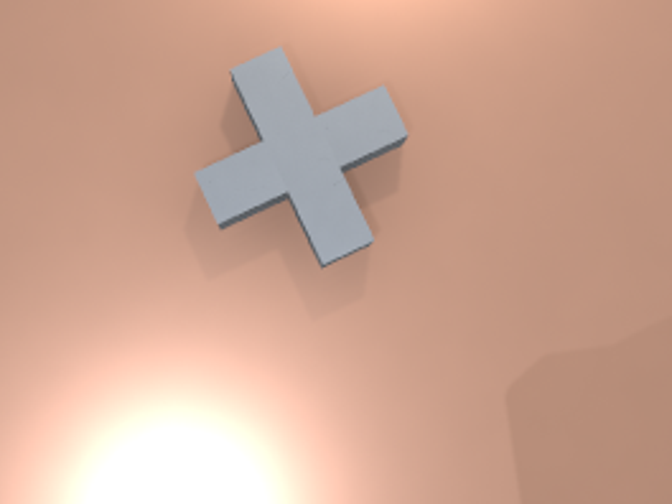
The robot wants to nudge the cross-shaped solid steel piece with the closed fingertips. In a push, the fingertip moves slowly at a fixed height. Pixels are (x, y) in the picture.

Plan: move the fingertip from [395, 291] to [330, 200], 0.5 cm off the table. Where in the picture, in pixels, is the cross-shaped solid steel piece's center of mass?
[301, 158]

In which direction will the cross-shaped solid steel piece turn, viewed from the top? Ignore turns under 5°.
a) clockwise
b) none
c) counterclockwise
b
